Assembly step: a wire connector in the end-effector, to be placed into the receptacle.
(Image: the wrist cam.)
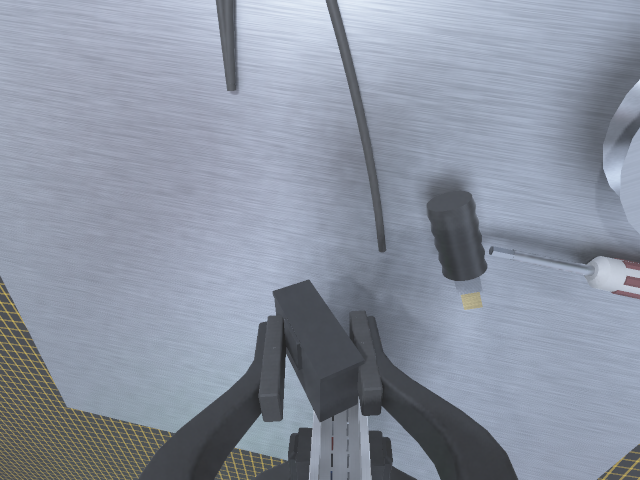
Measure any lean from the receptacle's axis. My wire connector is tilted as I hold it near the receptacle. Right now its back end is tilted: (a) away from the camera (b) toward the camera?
b
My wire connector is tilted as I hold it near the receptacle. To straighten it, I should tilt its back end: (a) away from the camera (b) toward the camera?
a
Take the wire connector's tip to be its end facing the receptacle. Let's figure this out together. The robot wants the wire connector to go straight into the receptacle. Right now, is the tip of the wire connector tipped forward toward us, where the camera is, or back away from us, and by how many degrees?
Back away from us, 2 degrees.
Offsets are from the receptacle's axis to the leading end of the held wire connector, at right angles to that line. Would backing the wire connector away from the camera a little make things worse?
Yes
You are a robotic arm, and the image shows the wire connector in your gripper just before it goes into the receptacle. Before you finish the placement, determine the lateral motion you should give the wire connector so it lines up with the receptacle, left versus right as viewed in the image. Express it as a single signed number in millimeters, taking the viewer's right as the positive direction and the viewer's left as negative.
+9.6 mm
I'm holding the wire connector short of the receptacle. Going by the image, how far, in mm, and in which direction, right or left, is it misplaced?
9.6 mm, left
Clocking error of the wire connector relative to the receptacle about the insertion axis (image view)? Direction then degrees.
CCW 29 deg
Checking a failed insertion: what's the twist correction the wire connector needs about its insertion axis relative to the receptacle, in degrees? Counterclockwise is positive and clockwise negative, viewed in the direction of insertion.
-29°
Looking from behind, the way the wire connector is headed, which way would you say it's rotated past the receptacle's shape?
Counterclockwise.
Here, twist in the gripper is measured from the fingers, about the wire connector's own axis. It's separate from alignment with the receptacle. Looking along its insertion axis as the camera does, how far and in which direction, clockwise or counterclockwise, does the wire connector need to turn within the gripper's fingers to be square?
It needs to turn 23° clockwise in the fingers.
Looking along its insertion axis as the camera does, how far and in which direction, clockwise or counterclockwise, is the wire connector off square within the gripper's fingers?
It's 23° counterclockwise off square in the fingers.
